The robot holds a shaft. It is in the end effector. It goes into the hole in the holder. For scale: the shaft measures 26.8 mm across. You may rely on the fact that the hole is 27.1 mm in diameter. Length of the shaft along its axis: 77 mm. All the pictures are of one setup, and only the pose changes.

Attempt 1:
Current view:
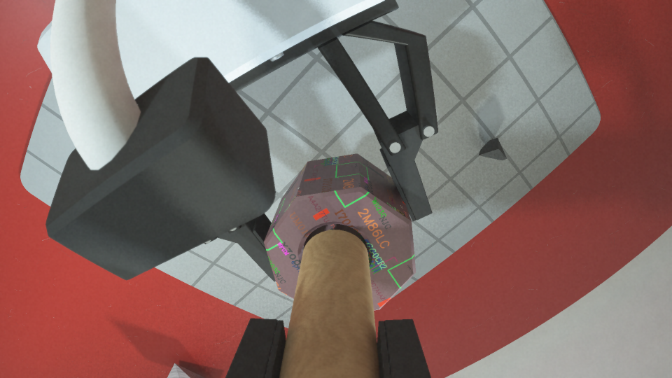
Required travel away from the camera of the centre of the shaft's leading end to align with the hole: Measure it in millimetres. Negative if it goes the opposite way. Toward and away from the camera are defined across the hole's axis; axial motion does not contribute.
0.0
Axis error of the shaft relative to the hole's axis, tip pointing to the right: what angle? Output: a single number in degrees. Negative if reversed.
0
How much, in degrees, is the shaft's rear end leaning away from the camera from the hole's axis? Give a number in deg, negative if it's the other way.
0
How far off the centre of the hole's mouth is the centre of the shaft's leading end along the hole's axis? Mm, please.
1.0 mm

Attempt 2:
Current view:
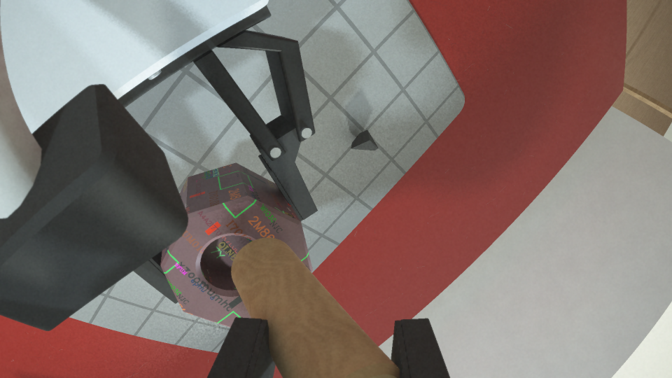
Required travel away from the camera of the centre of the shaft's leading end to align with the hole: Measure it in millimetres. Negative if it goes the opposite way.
0.2
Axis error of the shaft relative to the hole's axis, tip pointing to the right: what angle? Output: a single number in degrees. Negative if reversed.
-8
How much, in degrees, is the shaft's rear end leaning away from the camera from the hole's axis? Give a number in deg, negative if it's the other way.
0
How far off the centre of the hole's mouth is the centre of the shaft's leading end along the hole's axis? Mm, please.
5.2 mm

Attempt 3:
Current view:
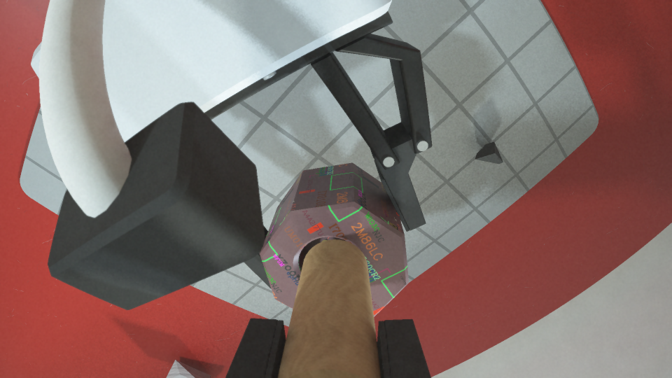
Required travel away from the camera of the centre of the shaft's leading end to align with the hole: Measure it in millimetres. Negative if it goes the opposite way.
1.2
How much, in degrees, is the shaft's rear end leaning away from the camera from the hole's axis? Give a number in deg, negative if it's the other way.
-8
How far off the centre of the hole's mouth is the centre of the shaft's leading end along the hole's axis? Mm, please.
1.7 mm

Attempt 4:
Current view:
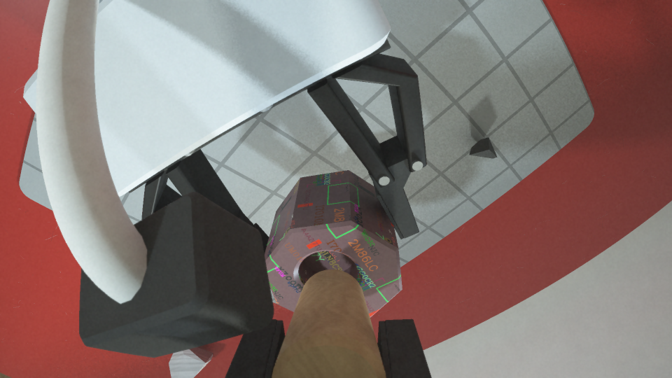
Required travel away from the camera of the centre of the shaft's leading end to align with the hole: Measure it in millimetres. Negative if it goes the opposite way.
-2.1
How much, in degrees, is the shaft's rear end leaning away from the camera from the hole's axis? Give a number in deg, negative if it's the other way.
-30
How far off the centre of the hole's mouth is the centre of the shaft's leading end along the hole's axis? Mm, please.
11.6 mm

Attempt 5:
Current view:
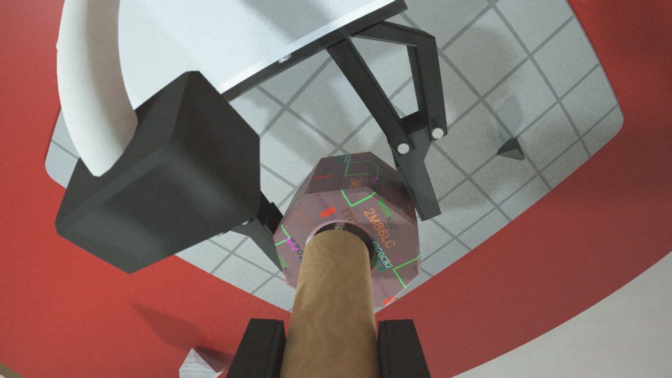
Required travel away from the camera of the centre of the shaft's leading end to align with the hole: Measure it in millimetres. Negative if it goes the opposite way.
0.6
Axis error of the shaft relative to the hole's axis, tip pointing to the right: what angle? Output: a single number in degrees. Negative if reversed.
-4
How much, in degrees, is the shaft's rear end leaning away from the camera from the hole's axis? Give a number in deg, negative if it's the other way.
-2
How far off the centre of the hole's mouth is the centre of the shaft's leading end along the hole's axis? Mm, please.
4.3 mm

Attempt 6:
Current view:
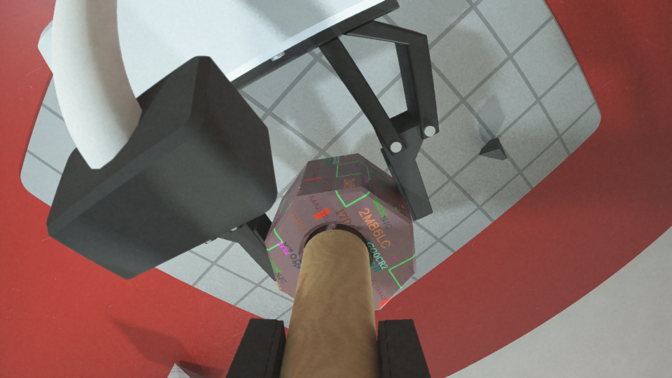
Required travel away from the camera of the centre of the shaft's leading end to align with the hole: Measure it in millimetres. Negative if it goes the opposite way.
0.0
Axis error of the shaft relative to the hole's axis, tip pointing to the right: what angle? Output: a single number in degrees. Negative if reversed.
0
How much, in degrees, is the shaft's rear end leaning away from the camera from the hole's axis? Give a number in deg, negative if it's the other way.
0
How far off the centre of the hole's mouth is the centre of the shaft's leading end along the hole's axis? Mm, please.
0.9 mm

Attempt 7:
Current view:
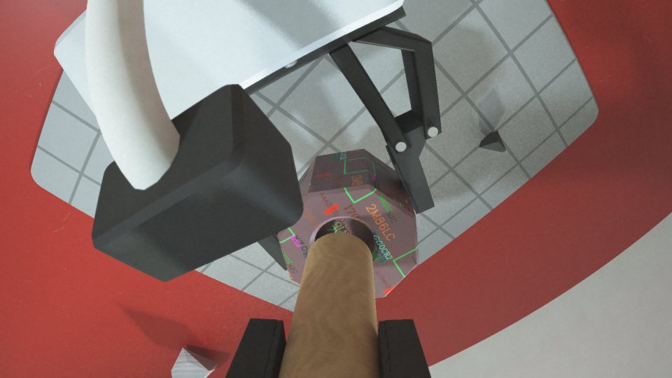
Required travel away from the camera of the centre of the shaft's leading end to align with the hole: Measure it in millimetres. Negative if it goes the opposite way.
1.8
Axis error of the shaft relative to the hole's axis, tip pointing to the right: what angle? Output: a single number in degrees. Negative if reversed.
1
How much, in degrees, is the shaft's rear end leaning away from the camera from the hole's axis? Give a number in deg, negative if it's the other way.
-5
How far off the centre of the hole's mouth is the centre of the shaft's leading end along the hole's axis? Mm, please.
12.0 mm

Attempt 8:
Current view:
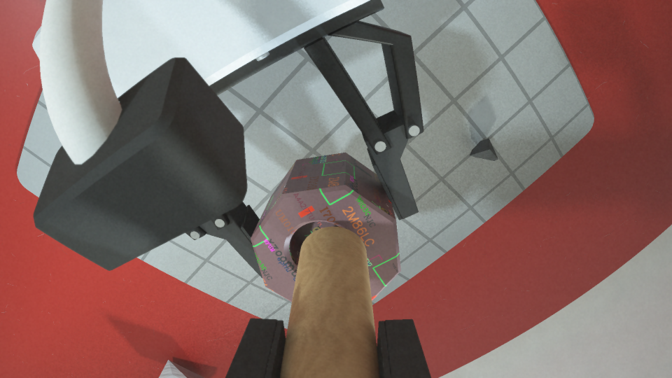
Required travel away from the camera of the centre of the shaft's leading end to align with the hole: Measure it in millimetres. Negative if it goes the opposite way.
2.2
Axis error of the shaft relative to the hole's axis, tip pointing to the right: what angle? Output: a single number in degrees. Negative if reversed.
-1
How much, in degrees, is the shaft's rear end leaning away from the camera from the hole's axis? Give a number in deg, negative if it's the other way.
2
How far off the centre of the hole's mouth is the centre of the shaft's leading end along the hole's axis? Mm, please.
2.9 mm
